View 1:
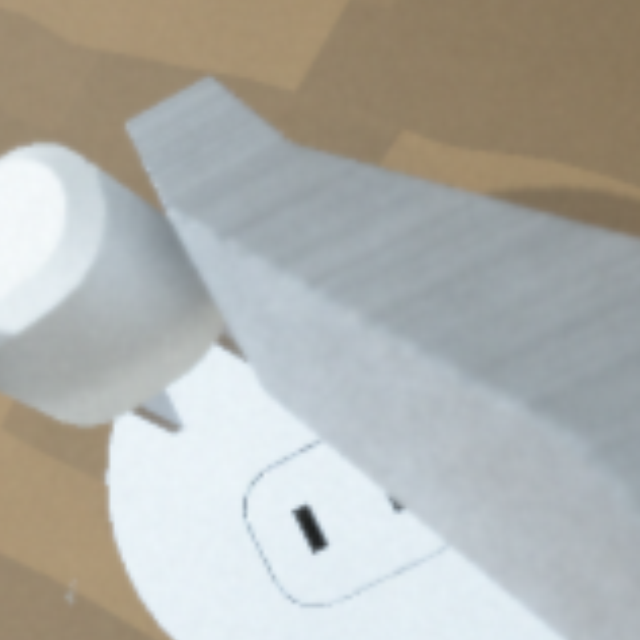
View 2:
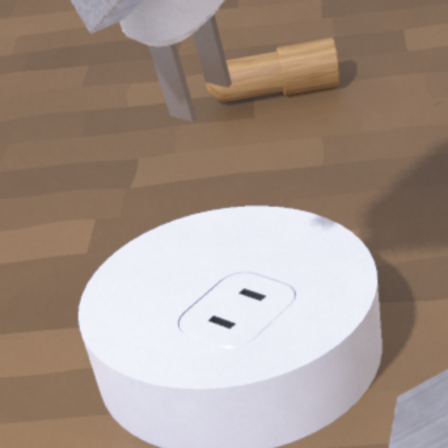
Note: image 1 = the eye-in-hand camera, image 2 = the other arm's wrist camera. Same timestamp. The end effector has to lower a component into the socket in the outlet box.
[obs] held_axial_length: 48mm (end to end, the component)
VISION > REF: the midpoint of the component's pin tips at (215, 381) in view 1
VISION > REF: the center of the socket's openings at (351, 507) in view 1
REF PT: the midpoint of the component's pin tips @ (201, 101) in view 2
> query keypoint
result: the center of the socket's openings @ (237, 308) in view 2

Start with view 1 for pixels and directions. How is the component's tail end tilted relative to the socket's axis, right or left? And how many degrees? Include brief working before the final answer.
Bottom at (215, 381)
30 mm back along its center line: (80, 303)
If it were straight, that would be at (110, 280)
The difference has a component of 33.7 px left
At about 9.51 px/mm, that's 33.7 / 9.51 = 3.5 mm
Its tail end leans asin(3.5 / 30) = 7° that way, so its bottom points right
So: Left, 7°
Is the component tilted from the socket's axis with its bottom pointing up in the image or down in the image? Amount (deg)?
Up, 3°
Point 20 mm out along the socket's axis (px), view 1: (307, 465)
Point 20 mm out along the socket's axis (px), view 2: (224, 240)
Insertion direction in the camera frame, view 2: [0.12, 0.68, 0.72]
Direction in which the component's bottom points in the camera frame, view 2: [0.19, 0.59, 0.79]
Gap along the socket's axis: 55.4 mm
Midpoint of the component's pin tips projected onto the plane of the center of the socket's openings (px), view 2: (240, 309)
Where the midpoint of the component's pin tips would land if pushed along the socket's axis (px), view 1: (354, 513)
